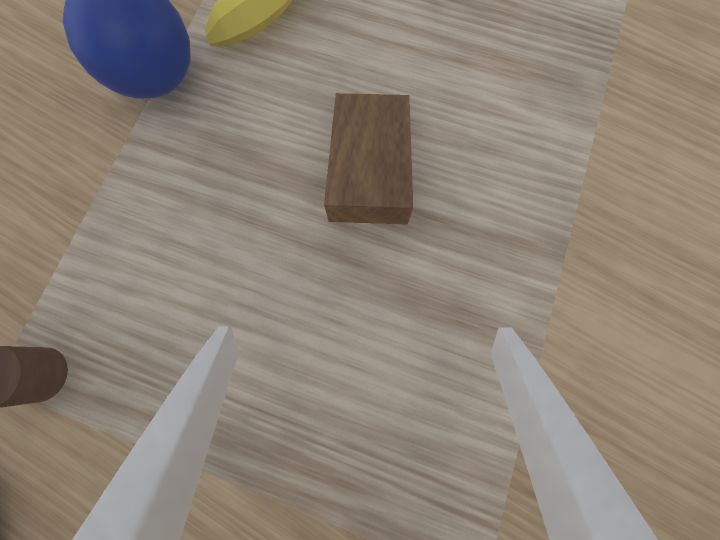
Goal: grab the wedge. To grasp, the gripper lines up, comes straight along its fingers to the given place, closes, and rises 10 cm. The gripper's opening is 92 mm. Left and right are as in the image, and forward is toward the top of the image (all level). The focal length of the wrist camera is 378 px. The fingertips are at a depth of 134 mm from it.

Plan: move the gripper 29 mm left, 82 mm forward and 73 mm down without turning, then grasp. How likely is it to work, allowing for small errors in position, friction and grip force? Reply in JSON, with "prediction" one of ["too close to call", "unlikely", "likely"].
{"prediction": "unlikely"}

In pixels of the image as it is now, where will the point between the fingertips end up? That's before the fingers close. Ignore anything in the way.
[315, 204]

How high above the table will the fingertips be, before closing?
9 mm

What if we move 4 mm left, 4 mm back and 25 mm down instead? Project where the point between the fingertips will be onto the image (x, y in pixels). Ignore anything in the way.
[355, 352]

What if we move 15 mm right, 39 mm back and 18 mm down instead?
[403, 446]

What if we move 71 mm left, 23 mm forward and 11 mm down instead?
[185, 282]

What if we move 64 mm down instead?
[364, 345]

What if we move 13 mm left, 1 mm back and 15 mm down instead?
[331, 345]

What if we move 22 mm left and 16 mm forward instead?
[303, 295]

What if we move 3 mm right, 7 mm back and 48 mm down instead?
[370, 359]

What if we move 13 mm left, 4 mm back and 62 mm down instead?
[339, 353]
